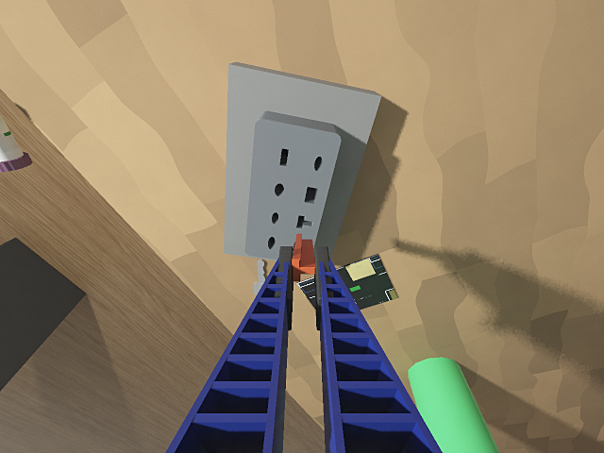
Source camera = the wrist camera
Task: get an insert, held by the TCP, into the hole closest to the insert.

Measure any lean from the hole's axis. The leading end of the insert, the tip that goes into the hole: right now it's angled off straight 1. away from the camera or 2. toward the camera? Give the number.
1
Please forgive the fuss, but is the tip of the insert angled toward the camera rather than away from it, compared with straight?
No
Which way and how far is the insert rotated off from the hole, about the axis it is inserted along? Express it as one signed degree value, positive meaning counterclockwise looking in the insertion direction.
+10.4°
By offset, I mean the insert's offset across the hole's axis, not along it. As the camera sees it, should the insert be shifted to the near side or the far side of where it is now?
the far side
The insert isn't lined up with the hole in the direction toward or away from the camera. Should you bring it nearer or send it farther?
Farther
